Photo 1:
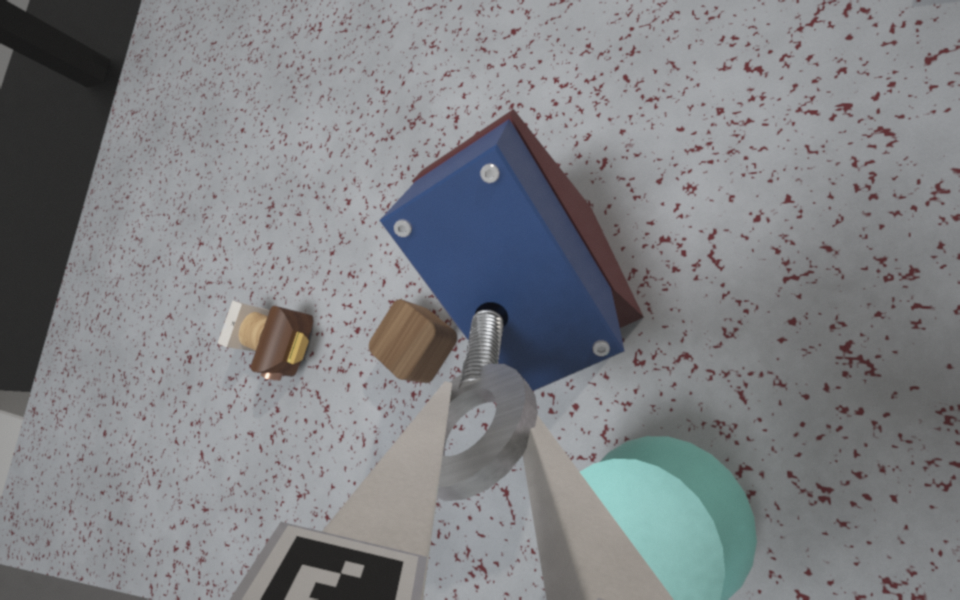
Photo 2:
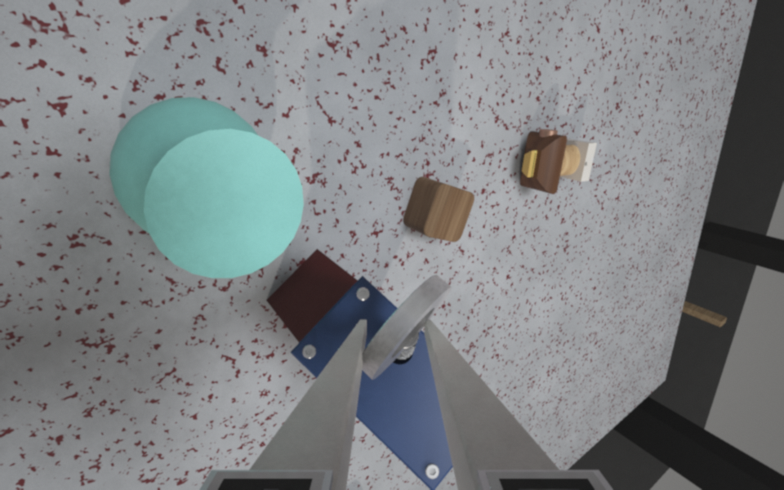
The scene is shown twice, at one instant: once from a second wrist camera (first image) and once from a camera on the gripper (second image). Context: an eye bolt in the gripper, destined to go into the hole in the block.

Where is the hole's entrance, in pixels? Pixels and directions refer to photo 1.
(491, 316)
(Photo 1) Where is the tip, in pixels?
(487, 321)
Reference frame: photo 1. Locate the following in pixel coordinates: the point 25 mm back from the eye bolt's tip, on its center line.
(477, 379)
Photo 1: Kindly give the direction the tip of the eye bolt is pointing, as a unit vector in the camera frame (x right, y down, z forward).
[0.13, -0.61, 0.79]
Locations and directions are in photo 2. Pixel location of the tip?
(401, 347)
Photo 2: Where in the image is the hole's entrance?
(399, 350)
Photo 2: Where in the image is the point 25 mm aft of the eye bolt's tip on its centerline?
(403, 335)
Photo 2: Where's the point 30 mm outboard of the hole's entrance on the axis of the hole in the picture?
(406, 353)
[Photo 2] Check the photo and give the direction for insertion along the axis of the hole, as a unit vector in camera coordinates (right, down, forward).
[-0.05, 0.21, 0.98]
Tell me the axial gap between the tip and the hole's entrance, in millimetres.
1.0
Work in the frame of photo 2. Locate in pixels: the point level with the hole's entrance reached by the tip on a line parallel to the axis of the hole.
(401, 346)
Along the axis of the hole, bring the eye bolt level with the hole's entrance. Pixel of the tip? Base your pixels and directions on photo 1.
(488, 320)
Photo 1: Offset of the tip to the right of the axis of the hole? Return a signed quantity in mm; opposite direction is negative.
-0.8
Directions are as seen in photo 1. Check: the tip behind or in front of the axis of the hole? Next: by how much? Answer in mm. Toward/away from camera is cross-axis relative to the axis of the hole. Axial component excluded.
1.4 mm behind
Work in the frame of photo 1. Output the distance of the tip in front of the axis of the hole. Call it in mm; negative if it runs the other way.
-1.4
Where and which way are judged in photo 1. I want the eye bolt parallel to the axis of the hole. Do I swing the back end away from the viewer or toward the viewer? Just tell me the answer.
Toward
